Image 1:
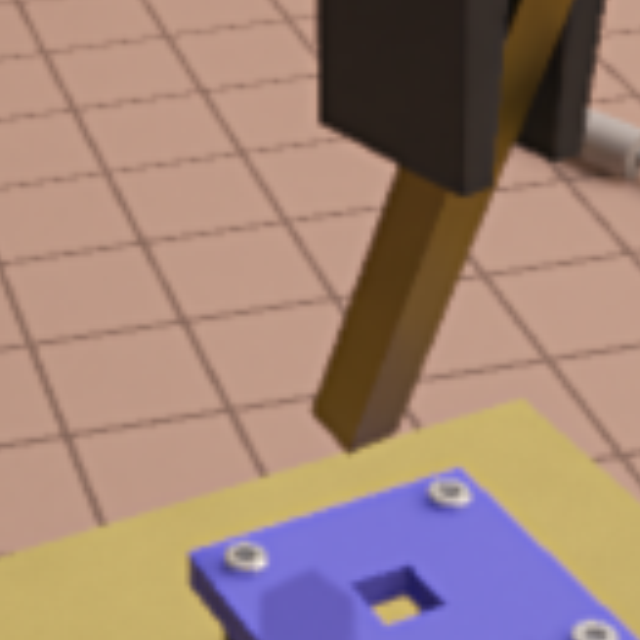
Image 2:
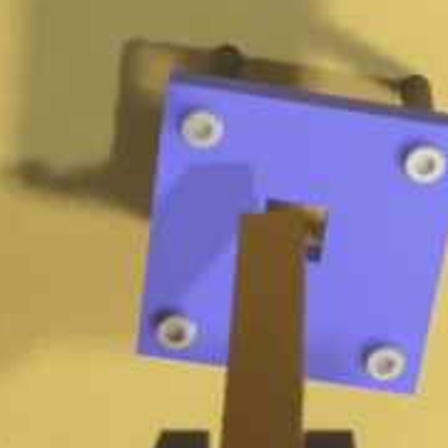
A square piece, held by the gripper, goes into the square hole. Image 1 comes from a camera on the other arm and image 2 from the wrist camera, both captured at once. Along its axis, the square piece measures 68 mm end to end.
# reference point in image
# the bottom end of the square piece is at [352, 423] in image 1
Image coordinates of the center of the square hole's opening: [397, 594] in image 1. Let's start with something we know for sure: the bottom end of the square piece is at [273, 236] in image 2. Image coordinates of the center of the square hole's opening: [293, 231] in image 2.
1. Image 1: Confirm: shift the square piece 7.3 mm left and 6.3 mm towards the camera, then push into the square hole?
Not yet. That move goes the wrong way. Tilt the square piece's tail end 12° left and 10° away from the camera, pivoting on its tip. Turn it 9° clockwise, as seen from its tail end. Move the square piece 7.3 mm right and 6.3 mm towards the camera. Then guide it straight in.
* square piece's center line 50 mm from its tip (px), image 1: [472, 106]
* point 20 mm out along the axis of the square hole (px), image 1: [409, 468]
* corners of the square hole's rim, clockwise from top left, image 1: [348, 583], [409, 564], [447, 605], [386, 625]
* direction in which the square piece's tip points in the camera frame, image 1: [-0.10, 0.66, 0.74]
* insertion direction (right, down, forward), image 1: [0.06, 0.80, 0.59]
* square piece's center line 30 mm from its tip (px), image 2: [263, 431]
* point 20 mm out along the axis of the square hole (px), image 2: [283, 300]
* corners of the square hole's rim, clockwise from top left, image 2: [266, 197], [329, 207], [319, 263], [257, 254]
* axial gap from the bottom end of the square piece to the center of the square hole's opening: 21.5 mm
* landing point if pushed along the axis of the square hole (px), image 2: [285, 168]
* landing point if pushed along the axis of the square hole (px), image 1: [342, 558]
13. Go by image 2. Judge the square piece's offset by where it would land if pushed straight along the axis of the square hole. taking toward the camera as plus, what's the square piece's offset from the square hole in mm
+9.3 mm
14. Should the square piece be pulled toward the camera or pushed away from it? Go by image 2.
pushed
